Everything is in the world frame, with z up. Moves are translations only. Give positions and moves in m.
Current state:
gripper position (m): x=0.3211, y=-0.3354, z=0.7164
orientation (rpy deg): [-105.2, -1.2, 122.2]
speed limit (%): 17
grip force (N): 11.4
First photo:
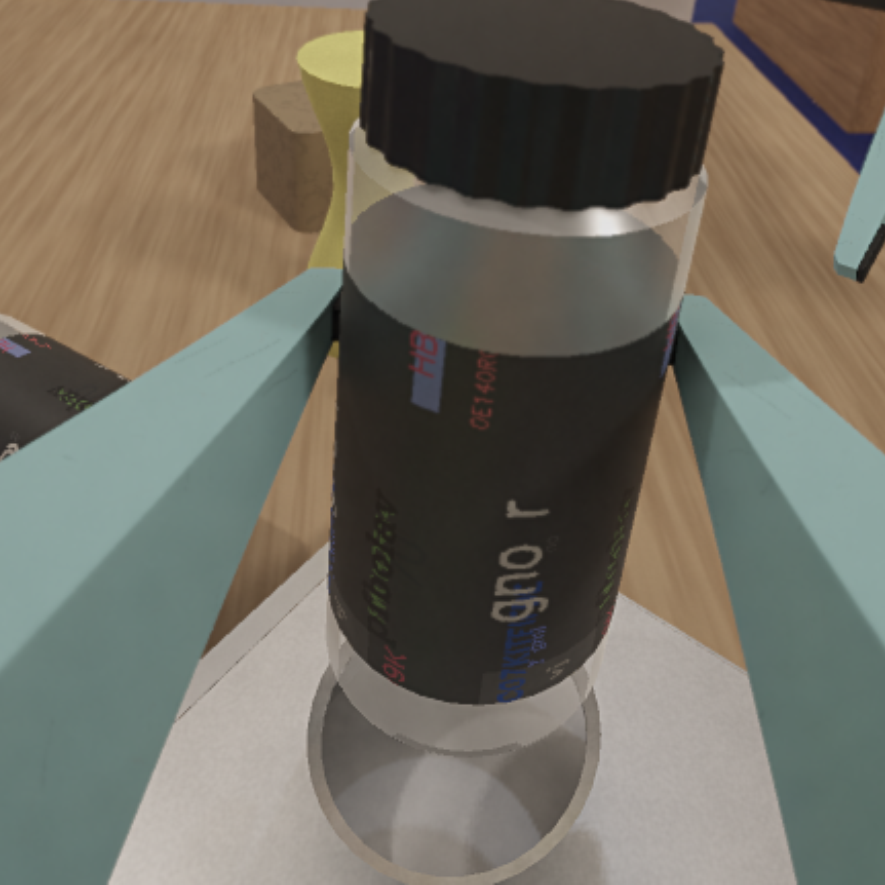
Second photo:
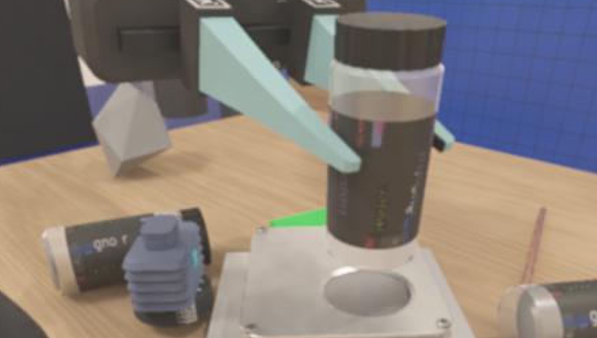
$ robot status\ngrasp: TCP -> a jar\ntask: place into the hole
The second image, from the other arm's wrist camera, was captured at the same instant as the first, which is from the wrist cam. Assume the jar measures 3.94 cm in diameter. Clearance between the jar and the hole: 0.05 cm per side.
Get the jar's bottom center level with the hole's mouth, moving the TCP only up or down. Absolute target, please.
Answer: x=0.3211, y=-0.3354, z=0.6951
